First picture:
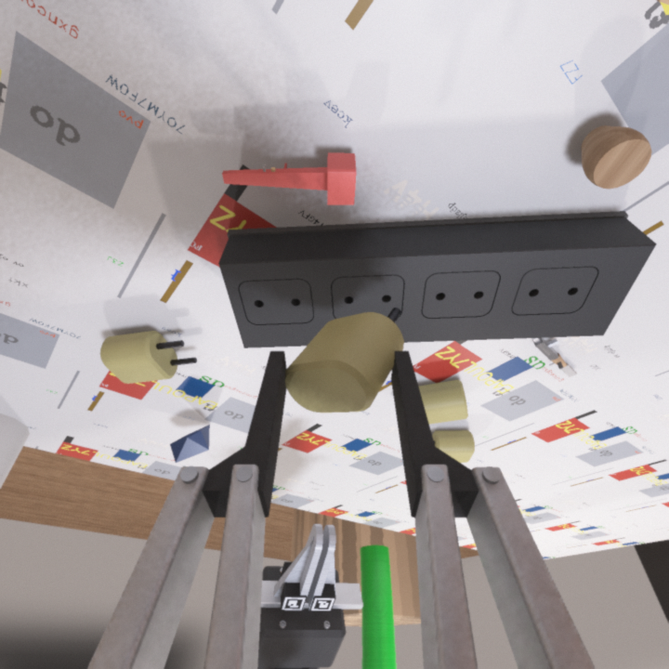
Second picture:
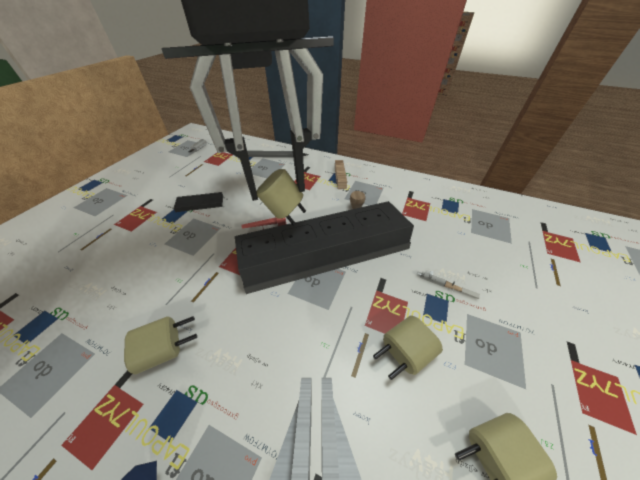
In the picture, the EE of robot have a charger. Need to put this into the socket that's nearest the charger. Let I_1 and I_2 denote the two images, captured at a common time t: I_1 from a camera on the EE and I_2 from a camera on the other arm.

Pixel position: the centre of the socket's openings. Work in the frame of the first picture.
(367, 299)

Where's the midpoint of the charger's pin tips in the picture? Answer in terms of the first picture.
(379, 314)

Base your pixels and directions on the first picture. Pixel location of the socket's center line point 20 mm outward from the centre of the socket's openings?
(370, 325)

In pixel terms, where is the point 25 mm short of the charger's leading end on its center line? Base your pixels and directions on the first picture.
(356, 345)

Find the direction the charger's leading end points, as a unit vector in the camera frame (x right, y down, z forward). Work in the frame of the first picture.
[0.46, -0.55, 0.70]

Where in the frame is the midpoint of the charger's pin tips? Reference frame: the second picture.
(299, 218)

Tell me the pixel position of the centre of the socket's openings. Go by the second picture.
(298, 234)

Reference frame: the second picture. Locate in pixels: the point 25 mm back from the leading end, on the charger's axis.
(286, 202)

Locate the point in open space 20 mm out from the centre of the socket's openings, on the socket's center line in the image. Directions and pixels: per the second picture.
(297, 220)

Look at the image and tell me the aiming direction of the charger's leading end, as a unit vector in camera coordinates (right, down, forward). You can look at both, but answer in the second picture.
[0.49, 0.62, 0.61]

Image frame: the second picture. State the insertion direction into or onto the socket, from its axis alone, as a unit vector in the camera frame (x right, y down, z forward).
[0.04, 0.76, 0.65]

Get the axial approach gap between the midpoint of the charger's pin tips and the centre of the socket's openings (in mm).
18.4

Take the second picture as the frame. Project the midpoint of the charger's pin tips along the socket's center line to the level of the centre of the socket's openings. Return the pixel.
(301, 230)

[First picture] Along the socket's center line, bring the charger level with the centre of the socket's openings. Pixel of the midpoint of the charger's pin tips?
(376, 290)

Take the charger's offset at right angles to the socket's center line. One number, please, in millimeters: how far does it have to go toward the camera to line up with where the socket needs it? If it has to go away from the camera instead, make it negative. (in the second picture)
+5.9 mm

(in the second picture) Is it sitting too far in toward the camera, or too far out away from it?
Too far out away from it

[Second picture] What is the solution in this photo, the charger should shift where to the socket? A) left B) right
A

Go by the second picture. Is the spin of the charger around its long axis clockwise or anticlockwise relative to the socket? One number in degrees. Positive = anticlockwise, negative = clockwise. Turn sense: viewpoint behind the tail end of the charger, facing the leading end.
+28

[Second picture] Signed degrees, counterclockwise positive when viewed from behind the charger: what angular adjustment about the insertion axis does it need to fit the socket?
-28

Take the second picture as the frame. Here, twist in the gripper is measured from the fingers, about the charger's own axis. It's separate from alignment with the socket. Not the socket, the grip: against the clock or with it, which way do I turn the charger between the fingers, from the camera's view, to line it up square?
with

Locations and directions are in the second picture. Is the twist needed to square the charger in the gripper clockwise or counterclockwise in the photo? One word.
clockwise

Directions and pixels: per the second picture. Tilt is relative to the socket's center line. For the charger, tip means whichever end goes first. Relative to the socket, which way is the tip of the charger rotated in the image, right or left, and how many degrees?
Right, 27 degrees
